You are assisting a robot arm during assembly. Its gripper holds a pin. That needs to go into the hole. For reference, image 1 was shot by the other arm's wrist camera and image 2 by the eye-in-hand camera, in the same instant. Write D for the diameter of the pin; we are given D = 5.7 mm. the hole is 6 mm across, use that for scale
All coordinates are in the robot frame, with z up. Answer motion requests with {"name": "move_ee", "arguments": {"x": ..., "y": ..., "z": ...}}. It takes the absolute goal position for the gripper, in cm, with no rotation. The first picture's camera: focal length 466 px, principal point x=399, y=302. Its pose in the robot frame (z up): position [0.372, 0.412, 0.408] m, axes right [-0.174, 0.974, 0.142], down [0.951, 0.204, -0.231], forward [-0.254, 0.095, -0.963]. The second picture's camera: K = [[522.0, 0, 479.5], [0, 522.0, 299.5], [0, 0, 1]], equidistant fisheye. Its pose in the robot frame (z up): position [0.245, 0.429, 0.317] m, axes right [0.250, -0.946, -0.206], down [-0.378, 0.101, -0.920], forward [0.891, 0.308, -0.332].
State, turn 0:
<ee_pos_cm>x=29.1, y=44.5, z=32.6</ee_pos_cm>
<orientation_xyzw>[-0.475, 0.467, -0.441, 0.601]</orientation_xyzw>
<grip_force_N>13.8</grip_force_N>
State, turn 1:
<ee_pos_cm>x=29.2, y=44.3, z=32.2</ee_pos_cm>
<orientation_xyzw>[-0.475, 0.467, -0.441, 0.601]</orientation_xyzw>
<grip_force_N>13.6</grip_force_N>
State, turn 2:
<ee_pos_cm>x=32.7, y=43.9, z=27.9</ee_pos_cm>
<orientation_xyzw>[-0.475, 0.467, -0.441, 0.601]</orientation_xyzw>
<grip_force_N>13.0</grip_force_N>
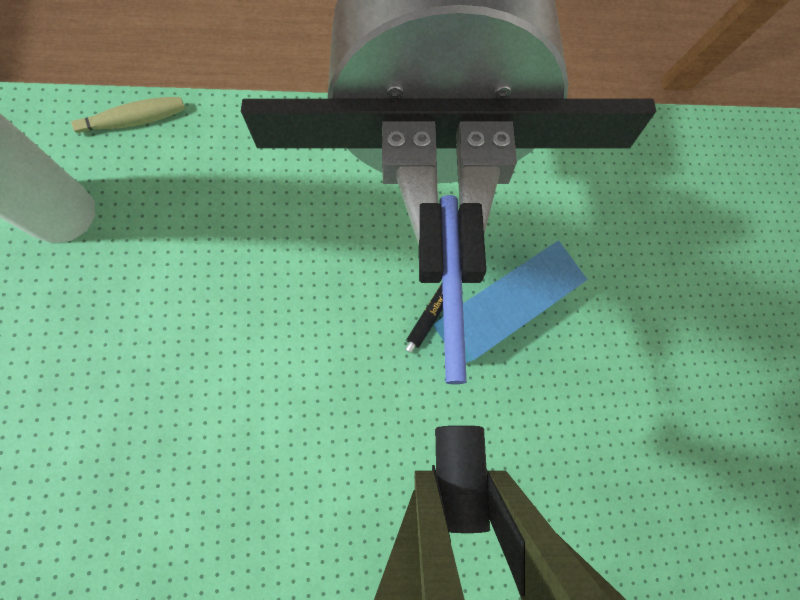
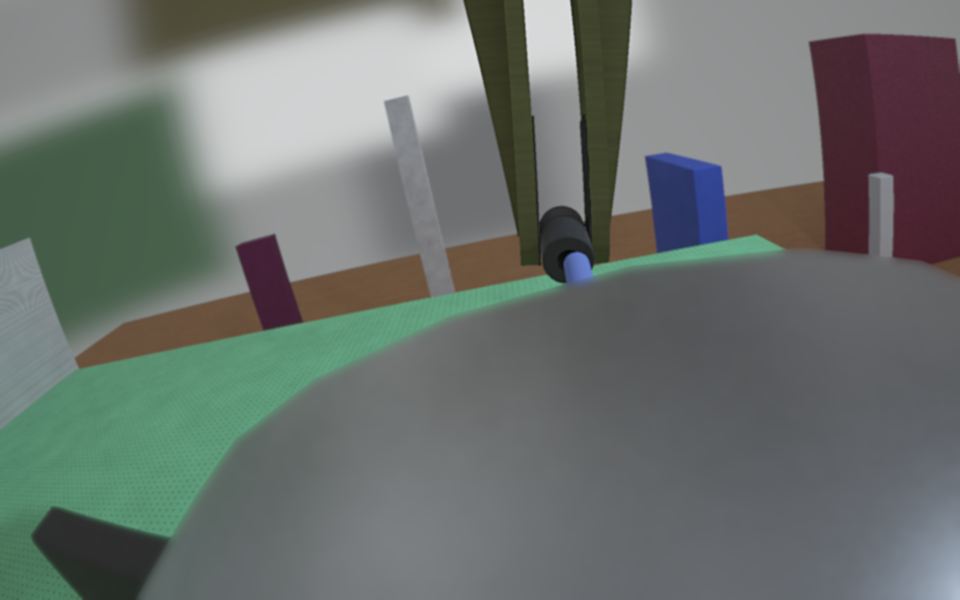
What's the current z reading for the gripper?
27.9 cm
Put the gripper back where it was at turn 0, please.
{"name": "move_ee", "arguments": {"x": 29.1, "y": 44.5, "z": 32.6}}
